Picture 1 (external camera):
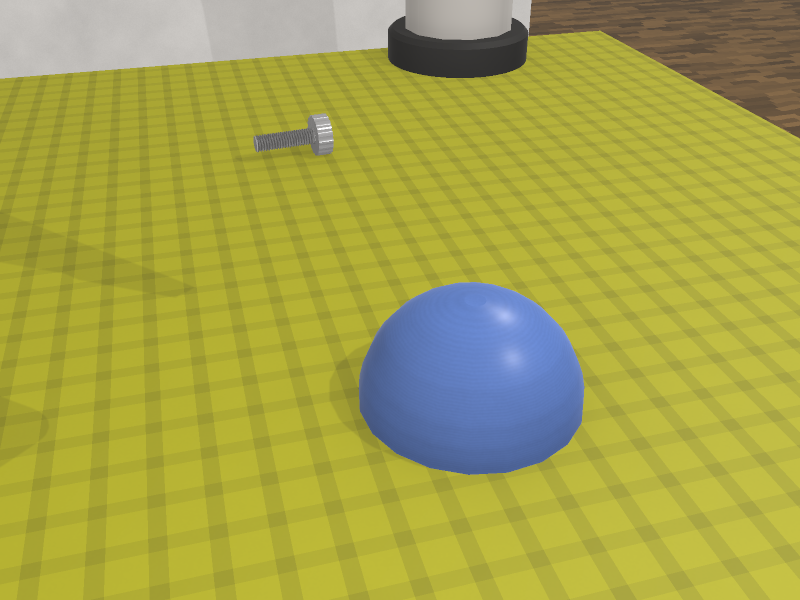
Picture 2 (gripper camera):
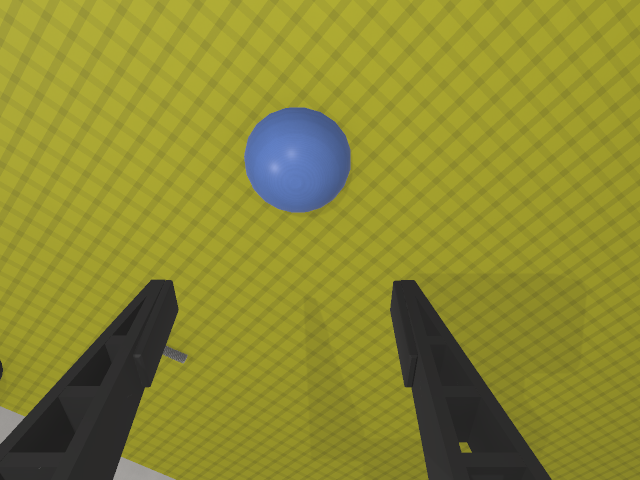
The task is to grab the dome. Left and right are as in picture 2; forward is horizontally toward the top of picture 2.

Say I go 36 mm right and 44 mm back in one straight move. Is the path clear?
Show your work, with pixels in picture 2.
Path of the gripper's tip: (283, 295) to (389, 390)
Height above the table: 163 mm to 163 mm
Nothing is in the way.
Answer: Yes
